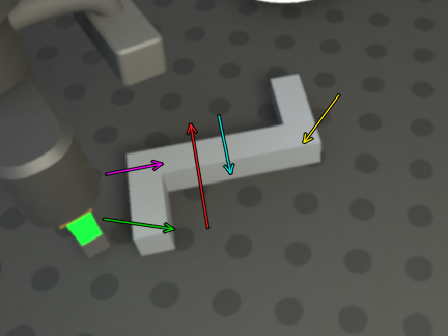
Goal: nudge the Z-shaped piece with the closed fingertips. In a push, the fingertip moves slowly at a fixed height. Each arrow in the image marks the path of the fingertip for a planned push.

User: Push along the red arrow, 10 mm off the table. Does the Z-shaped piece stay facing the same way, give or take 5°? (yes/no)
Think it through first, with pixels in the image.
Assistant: The push goes from (207, 227) to (190, 124).
In the image, it goes mostly up.
The center of mass is at (226, 158).
The push's line passes left of the center of mass.
Pushing up, left of the center of mass, turns it clockwise.
Answer: no
